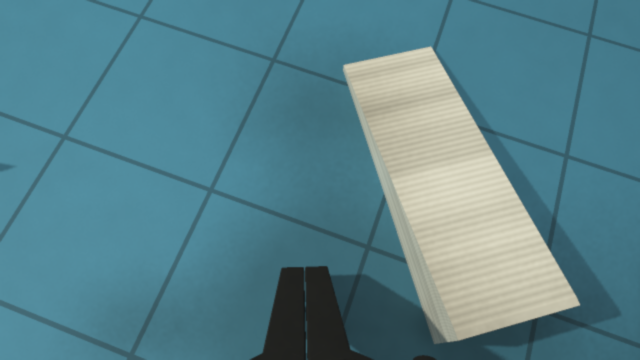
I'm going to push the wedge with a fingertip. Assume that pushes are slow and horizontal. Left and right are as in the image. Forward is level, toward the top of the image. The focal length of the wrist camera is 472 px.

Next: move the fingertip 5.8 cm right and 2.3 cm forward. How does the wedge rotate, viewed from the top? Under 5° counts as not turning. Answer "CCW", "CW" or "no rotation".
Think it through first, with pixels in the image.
The push goes from (305, 287) to (496, 210).
In the image, it goes mostly right.
The center of mass is at (451, 208).
The push's line passes below the center of mass.
Pushing right, below the center of mass, turns it counterclockwise.
Answer: CCW

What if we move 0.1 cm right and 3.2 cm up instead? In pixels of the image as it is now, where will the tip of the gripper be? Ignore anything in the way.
(308, 265)
